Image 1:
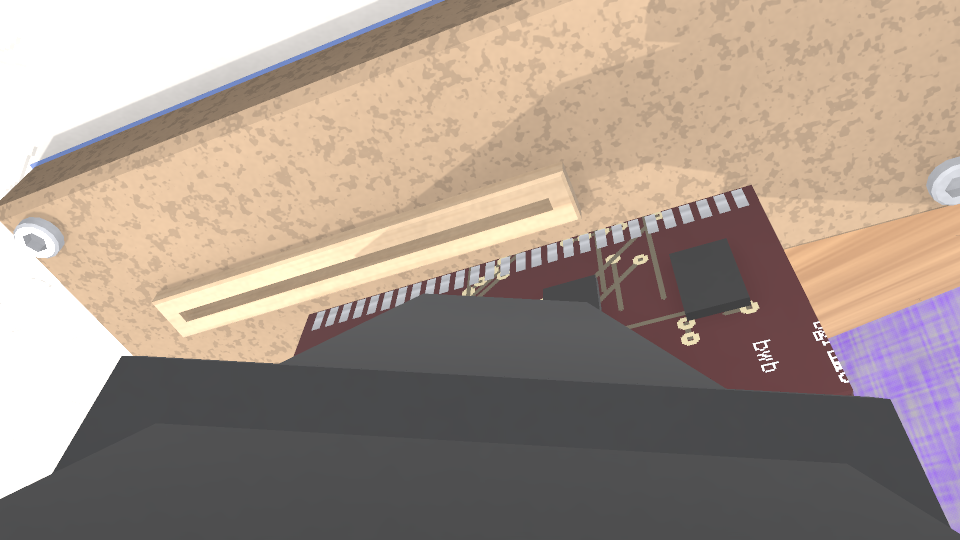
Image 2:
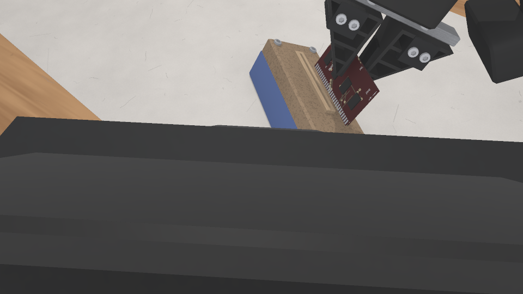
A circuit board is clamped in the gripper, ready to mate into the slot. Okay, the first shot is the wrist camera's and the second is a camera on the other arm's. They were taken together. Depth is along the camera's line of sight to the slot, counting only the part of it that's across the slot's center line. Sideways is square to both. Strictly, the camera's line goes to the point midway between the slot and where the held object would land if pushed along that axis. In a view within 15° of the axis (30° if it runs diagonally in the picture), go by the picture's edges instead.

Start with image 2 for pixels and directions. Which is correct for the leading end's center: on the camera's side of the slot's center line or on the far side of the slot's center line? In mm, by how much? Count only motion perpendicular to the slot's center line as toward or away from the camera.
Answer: Camera's side, 18.0 mm
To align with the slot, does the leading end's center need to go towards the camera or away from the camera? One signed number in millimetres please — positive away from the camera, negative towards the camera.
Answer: +18.0
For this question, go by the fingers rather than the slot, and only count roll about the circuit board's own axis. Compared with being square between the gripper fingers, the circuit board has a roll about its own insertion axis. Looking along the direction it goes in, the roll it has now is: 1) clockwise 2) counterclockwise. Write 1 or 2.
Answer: 2
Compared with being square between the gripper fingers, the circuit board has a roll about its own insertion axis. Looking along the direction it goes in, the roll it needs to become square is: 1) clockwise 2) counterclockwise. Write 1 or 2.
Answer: 1
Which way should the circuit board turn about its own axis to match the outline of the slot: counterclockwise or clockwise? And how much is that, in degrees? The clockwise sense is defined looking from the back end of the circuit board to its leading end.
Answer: Counterclockwise, 1°
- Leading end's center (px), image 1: (514, 258)
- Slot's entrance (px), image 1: (352, 265)
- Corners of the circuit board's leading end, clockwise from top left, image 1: (315, 311), (743, 186), (745, 197), (321, 320)
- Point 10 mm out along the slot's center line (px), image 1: (336, 313)
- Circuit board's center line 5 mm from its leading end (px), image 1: (513, 283)
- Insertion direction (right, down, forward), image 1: [0.05, -0.63, 0.78]
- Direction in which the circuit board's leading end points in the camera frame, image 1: [0.04, -0.60, 0.80]
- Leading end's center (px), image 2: (329, 94)
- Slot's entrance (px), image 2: (314, 78)
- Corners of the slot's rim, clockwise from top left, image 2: (299, 53), (301, 54), (330, 107), (328, 106)
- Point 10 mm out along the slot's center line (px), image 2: (321, 68)
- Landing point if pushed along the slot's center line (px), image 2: (324, 101)
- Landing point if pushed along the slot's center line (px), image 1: (515, 228)
